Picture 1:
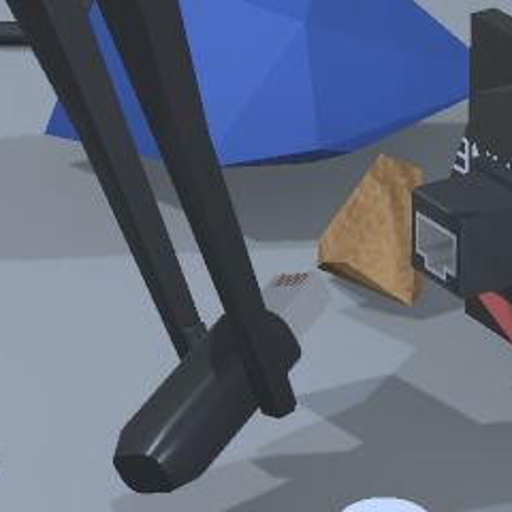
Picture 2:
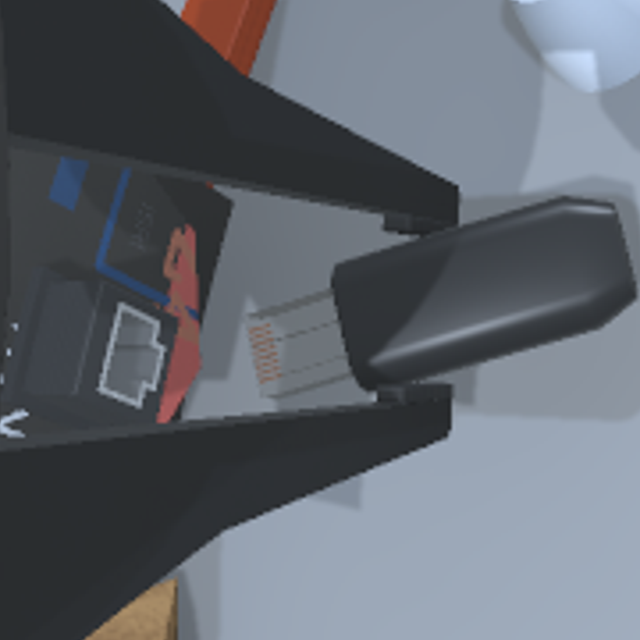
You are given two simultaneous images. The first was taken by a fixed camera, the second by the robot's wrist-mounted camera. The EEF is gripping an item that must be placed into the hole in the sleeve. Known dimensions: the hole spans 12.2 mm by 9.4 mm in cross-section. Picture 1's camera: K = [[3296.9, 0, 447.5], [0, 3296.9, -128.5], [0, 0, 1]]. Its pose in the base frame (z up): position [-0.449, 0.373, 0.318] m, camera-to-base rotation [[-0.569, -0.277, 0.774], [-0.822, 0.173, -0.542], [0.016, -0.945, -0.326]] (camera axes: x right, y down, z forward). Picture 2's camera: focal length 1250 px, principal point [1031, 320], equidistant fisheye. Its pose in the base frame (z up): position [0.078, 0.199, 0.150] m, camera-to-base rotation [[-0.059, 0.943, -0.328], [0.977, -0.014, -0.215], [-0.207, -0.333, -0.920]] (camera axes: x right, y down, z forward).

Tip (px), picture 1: [304, 286]
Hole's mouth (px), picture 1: [435, 243]
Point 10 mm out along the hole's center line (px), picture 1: [394, 255]
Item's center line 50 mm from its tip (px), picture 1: [158, 456]
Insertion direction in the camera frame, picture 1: [0.82, -0.17, 0.54]
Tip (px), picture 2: [260, 358]
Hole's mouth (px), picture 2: [129, 355]
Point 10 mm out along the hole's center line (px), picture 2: [166, 355]
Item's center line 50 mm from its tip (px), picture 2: [590, 260]
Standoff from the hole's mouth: 30.9 mm
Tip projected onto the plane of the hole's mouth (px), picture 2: [134, 357]
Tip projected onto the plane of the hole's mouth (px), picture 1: [435, 248]
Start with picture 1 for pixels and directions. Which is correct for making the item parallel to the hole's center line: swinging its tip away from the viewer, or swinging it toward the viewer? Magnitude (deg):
Toward, 11°
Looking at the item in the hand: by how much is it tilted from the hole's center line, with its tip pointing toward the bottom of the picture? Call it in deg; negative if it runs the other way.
-27
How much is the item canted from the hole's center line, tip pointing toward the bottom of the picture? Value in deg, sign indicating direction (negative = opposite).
-27
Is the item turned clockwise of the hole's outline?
No.
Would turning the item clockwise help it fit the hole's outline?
Yes.
